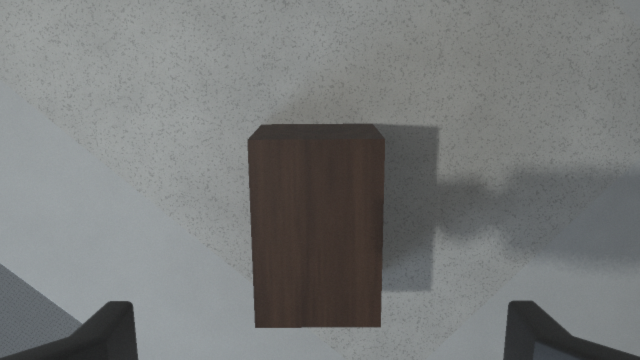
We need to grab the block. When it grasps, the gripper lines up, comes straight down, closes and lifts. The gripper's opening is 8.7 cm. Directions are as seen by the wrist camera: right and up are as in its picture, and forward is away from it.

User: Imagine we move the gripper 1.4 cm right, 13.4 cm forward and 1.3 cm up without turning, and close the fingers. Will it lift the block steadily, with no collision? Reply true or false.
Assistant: false

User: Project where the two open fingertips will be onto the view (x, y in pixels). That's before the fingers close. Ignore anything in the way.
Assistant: (262, 231) and (435, 231)

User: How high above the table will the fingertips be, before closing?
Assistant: 3.6 cm

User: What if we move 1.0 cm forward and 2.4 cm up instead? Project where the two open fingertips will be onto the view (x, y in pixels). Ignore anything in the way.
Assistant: (150, 239) and (490, 239)

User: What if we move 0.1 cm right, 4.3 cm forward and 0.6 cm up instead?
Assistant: (189, 282) and (458, 281)

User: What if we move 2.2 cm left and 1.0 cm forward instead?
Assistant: (66, 331) and (404, 331)

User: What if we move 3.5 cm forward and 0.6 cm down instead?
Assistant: (178, 327) and (462, 326)

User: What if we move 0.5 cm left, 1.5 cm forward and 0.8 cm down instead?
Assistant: (138, 354) and (464, 353)
